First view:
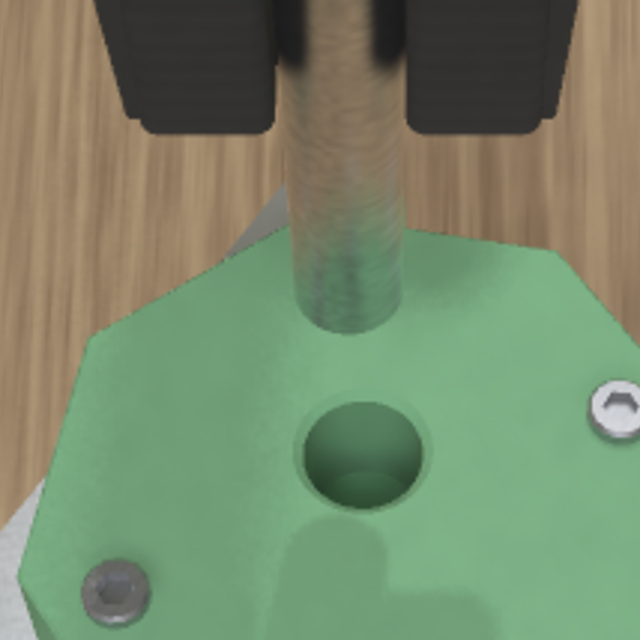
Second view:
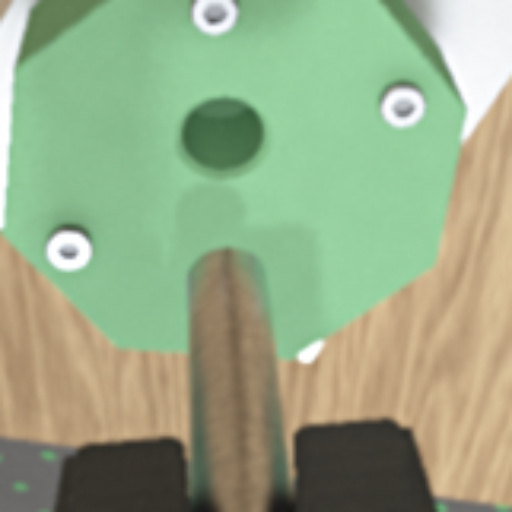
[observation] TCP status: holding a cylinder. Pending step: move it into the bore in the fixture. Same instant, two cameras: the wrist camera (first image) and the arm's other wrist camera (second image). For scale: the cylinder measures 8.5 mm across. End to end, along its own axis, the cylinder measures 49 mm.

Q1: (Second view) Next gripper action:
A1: It's lined up and straight, so slide it straight in.
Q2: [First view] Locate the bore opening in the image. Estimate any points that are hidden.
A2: x=362, y=449
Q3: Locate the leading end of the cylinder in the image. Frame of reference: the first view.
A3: x=348, y=286
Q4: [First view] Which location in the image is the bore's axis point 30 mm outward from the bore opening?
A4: x=356, y=268
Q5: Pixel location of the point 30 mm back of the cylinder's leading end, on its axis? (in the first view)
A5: x=341, y=50
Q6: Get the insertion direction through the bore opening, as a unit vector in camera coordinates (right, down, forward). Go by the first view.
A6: [0.00, 0.56, 0.83]
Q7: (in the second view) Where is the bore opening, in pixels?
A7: x=223, y=137
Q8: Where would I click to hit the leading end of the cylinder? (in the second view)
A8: x=227, y=281
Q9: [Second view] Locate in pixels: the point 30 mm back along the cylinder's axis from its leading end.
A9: x=242, y=508
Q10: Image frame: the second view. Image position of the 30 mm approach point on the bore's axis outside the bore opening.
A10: x=233, y=284
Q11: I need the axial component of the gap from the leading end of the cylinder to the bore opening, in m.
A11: 0.0285 m
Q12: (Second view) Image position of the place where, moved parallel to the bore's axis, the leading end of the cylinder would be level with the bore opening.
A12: x=218, y=142
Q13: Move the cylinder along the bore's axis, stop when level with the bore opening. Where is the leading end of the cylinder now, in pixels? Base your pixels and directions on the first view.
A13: x=355, y=457
